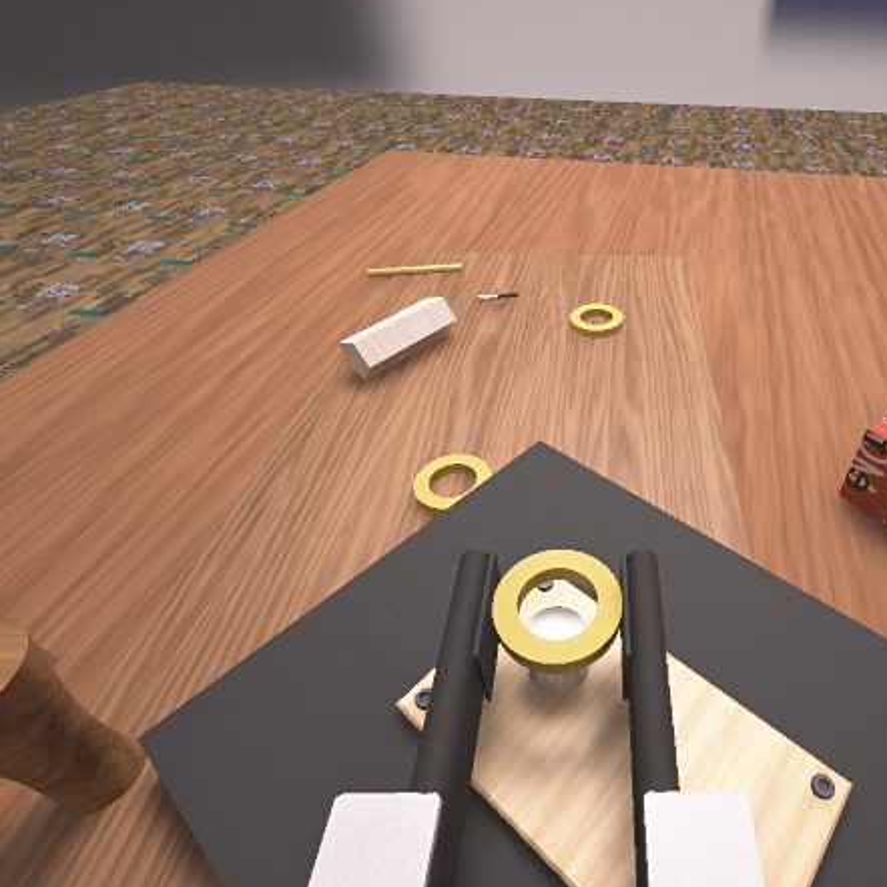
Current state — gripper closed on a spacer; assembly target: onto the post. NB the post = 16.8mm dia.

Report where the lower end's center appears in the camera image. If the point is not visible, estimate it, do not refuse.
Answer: (558, 613)

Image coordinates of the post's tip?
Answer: (555, 635)

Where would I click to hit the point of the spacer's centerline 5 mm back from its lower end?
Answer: (557, 602)

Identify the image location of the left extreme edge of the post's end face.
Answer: (522, 639)

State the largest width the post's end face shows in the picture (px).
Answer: 67

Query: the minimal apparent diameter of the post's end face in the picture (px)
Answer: 60

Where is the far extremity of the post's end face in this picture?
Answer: (553, 606)

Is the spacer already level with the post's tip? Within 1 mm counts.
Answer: no

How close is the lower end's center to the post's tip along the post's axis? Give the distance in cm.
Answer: 0.82 cm

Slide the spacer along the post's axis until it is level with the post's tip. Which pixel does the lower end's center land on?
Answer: (560, 630)

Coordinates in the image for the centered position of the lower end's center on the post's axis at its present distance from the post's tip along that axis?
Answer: (554, 618)

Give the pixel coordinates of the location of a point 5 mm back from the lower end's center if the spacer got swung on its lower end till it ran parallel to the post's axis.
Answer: (557, 602)

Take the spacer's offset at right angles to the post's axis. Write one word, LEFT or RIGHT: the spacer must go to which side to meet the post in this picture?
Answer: LEFT

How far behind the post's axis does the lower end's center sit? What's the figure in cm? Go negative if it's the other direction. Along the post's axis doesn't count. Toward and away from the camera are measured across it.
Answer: 0.11

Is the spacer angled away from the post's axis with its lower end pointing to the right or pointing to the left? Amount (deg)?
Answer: 0°
